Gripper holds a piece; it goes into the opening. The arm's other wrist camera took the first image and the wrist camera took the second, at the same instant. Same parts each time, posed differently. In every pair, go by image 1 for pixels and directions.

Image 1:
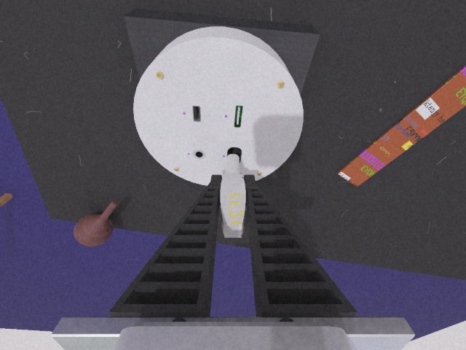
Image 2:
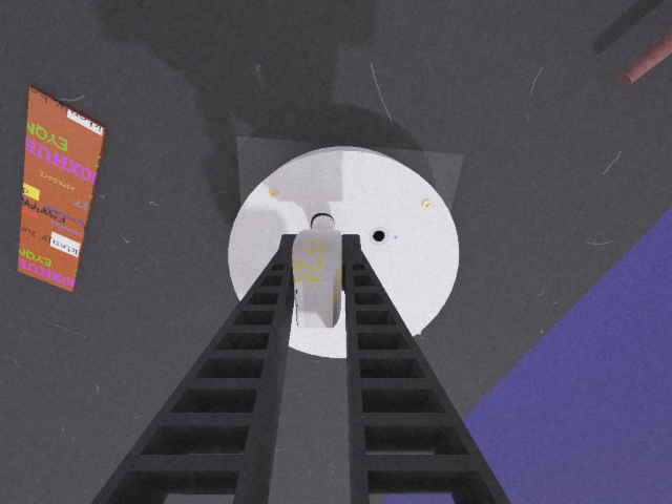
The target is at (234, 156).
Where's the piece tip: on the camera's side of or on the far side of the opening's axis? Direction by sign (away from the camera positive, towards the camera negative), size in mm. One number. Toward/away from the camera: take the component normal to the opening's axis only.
1
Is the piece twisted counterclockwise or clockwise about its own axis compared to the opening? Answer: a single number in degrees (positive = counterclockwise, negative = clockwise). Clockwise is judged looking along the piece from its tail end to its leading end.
4.3
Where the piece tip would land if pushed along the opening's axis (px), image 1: (232, 157)
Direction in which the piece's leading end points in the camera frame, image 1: [0.00, -0.72, 0.69]

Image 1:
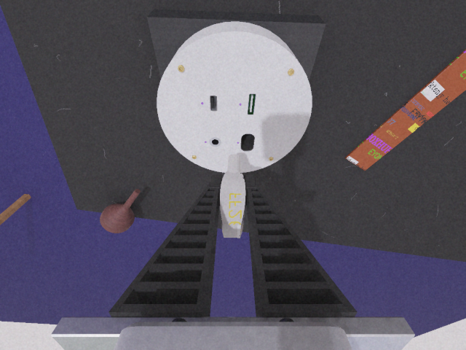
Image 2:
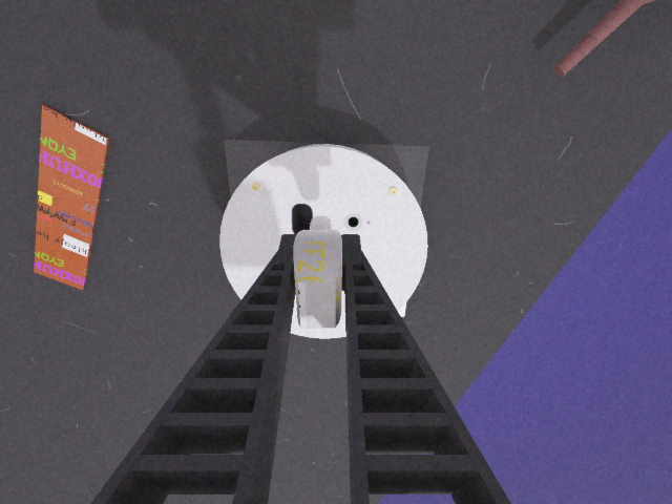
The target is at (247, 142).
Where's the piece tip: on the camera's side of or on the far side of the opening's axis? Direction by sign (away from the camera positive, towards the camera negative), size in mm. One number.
0
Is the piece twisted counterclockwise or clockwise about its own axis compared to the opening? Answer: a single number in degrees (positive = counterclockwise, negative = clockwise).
1.7
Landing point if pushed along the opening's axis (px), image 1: (234, 143)
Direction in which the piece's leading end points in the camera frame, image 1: [0.03, -0.72, 0.69]

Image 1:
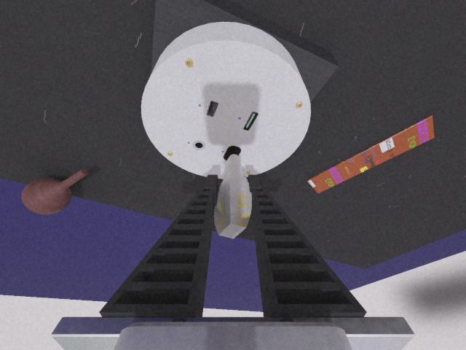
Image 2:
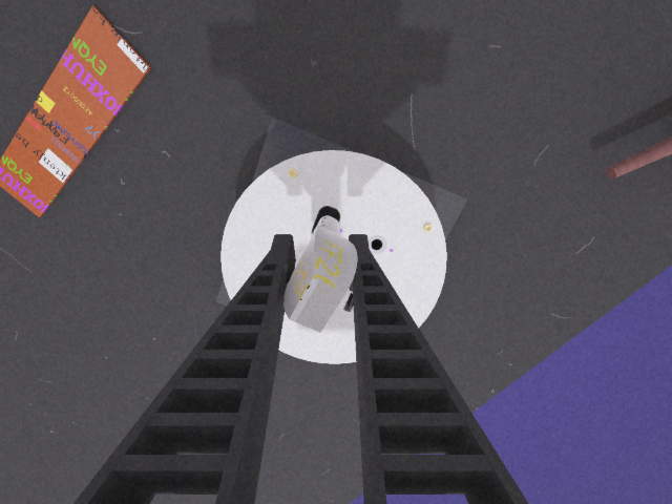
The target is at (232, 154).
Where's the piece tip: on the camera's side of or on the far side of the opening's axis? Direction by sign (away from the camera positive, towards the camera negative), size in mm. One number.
-2
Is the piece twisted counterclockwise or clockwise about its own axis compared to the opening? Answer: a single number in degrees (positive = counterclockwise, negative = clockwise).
-6.7
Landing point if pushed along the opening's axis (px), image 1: (232, 152)
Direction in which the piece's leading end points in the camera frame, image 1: [0.00, -0.72, 0.70]

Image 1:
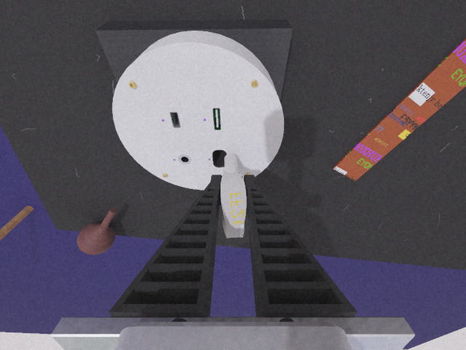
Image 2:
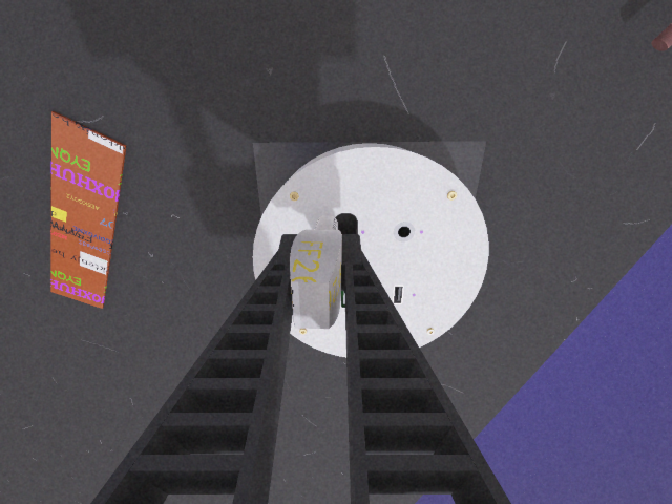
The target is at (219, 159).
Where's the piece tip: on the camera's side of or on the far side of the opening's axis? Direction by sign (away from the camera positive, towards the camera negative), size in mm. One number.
0
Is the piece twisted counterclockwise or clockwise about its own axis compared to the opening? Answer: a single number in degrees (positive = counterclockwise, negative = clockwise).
-0.4
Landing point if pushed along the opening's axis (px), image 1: (230, 159)
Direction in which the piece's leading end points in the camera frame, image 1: [-0.05, -0.72, 0.69]

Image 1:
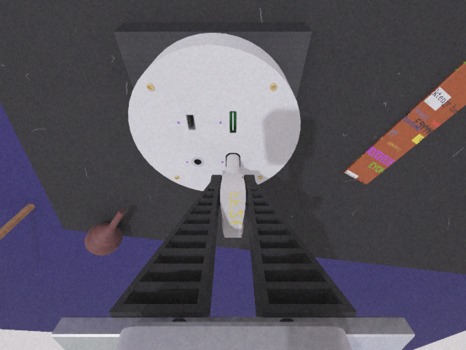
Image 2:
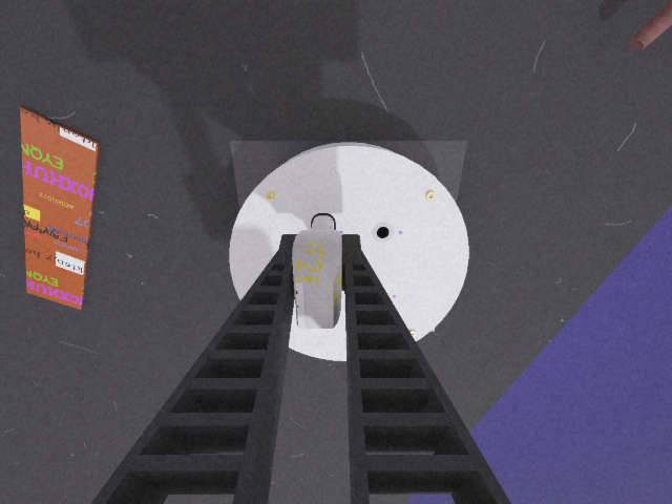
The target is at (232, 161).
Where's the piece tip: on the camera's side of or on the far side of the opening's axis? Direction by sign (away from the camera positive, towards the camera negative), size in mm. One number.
0
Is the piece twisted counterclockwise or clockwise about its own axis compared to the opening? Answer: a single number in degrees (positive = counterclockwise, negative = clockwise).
0.0
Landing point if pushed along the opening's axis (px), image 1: (232, 161)
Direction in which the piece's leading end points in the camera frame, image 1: [0.00, -0.72, 0.70]

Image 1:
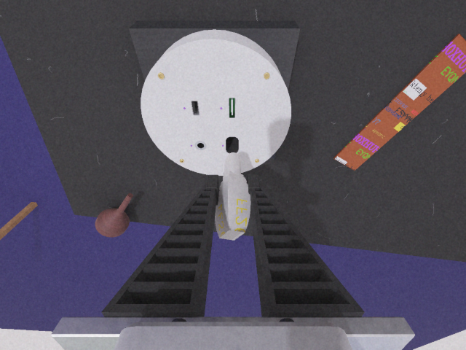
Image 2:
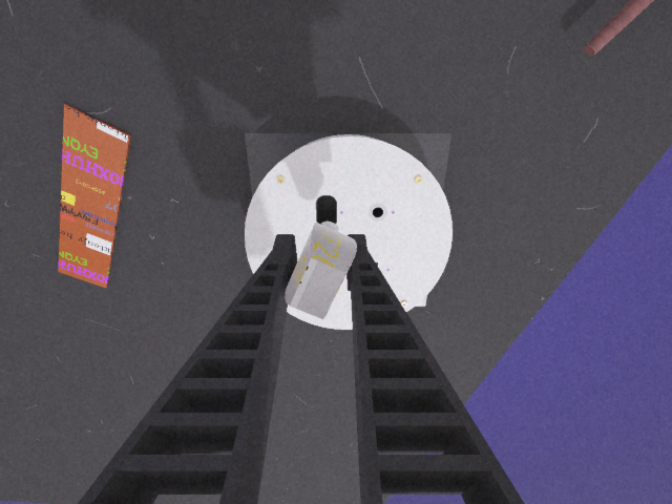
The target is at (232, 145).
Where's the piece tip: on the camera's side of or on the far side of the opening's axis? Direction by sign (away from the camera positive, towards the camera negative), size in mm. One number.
-6
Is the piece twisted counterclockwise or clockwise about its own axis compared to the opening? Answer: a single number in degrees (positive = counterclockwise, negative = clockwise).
-24.2
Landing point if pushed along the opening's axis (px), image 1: (231, 140)
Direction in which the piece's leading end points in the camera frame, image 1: [0.00, -0.81, 0.59]
